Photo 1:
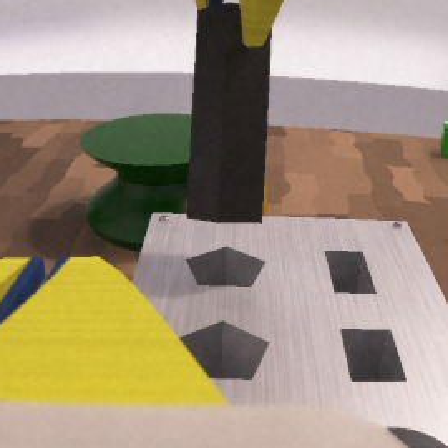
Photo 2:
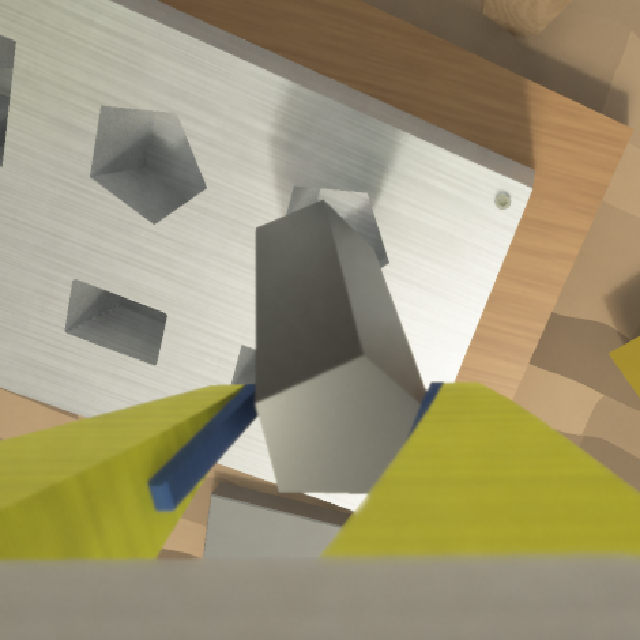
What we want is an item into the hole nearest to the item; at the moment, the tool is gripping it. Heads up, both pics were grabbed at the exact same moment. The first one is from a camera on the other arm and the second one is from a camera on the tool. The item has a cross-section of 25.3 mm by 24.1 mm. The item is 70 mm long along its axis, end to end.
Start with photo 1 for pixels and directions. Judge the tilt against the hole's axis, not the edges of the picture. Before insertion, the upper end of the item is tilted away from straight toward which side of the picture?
Right

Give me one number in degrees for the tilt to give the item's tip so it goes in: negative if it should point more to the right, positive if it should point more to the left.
-2°

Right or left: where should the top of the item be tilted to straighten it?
left

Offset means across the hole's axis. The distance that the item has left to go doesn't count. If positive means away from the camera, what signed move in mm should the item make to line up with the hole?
-1.1 mm

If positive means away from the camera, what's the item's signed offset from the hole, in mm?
+1.1 mm

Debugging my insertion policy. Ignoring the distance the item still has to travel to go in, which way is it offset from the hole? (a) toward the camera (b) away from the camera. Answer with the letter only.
b

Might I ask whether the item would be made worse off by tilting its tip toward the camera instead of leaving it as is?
Yes

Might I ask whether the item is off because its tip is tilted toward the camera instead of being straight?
Yes
